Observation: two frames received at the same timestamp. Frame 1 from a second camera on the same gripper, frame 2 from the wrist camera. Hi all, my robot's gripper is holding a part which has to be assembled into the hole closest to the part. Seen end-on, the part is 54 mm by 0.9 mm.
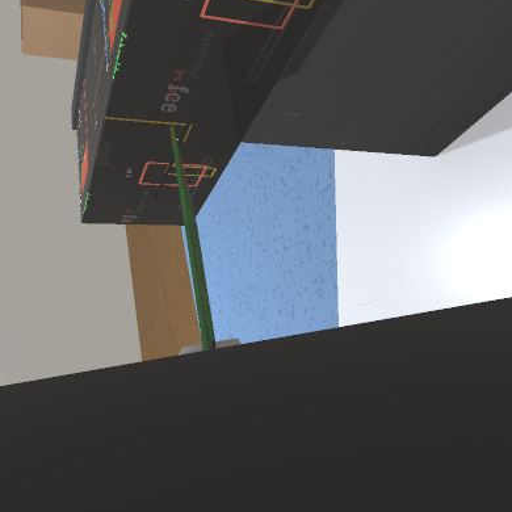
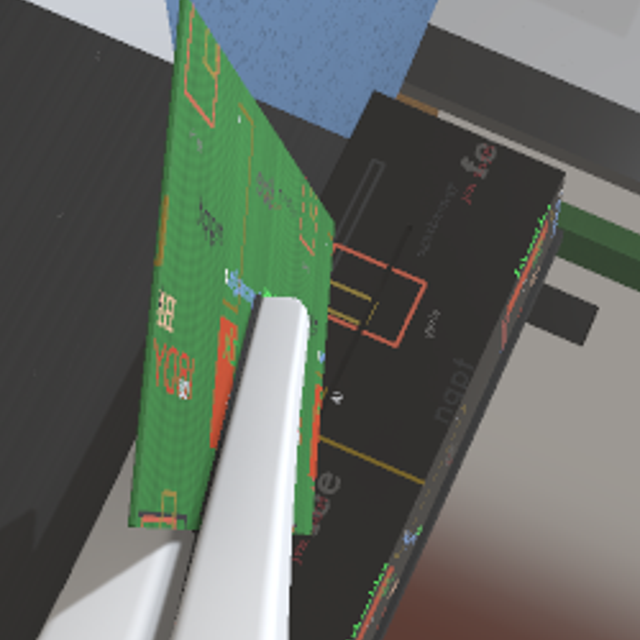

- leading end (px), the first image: [185, 183]
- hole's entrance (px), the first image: [174, 155]
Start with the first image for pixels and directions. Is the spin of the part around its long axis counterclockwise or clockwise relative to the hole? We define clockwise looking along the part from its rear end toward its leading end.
counterclockwise
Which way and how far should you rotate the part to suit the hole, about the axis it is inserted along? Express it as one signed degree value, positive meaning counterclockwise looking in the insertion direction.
-21.0°
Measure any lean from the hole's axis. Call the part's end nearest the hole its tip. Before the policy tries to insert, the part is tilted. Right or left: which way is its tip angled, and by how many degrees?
Left, 2.0 degrees
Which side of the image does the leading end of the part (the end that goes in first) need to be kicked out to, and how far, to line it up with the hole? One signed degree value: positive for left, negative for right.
-2.0°
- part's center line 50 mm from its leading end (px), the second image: [248, 320]
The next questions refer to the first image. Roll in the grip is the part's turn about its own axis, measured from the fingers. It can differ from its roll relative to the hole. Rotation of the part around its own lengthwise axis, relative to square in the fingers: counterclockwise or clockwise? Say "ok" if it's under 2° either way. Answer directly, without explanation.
ok
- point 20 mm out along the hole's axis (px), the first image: [181, 216]
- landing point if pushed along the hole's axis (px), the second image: [331, 389]
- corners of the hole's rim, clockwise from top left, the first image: [195, 102], [200, 103], [158, 196], [155, 196]
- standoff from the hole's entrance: 13 mm
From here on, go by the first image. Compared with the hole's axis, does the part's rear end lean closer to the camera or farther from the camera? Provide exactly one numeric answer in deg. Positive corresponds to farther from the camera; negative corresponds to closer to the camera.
-2.8
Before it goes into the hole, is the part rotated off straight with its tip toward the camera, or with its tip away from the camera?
It's rotated with its tip away from the camera.
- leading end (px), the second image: [320, 375]
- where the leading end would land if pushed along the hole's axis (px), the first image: [180, 142]
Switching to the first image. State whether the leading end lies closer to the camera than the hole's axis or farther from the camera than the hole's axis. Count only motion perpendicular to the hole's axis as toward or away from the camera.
closer
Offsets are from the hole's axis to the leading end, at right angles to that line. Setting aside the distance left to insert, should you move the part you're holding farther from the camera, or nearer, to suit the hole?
Farther
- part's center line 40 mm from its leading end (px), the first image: [206, 317]
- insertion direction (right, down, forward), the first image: [-0.13, -0.94, 0.32]
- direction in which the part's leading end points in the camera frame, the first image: [-0.17, -0.92, 0.36]
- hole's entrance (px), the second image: [348, 354]
